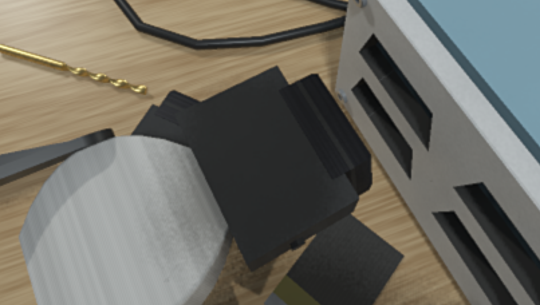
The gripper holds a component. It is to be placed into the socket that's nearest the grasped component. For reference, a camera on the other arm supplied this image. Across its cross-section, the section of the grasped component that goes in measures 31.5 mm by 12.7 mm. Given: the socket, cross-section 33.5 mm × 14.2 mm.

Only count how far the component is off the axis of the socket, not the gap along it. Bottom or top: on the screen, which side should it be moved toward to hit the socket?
top
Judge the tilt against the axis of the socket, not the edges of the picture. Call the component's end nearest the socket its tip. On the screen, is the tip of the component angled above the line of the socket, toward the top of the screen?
Yes
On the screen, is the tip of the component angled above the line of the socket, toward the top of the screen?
Yes
